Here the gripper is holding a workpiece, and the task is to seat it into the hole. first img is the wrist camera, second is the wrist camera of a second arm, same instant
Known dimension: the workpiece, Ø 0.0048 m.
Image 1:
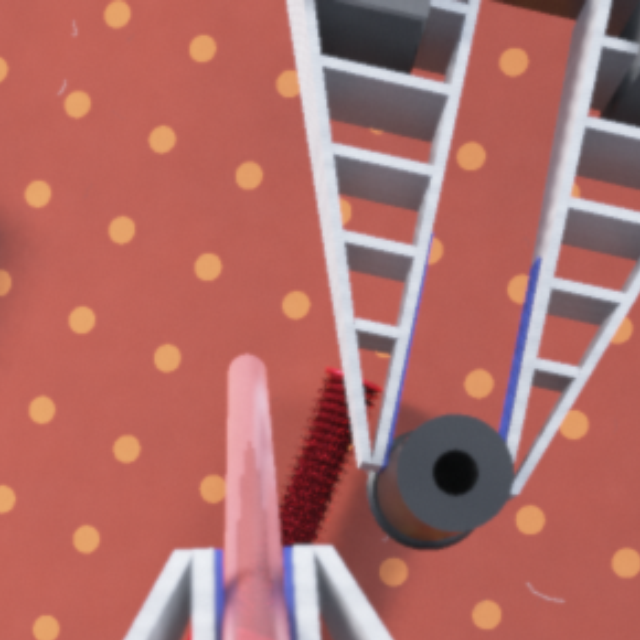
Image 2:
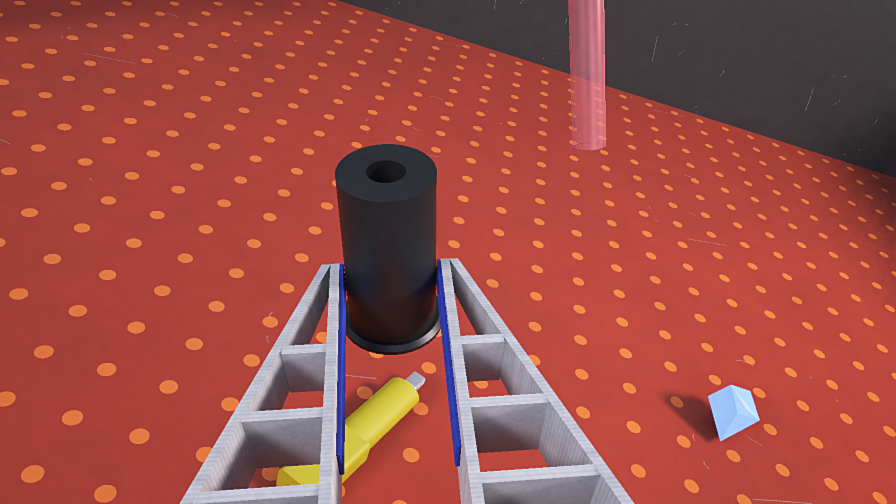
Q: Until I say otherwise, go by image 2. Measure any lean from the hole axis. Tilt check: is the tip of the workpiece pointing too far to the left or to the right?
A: right
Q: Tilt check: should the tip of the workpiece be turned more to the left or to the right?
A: left
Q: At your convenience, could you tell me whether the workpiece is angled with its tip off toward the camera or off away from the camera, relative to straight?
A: Toward
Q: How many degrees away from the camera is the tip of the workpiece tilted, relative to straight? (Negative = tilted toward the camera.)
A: -19°
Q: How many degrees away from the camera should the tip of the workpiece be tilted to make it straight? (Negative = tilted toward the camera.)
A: 19°
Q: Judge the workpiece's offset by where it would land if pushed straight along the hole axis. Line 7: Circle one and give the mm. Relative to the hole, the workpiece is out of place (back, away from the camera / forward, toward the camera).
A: Forward, toward the camera, 1.3 mm
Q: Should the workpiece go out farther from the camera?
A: Yes
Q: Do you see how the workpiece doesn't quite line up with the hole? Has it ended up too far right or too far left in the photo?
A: It's ended up too far right.
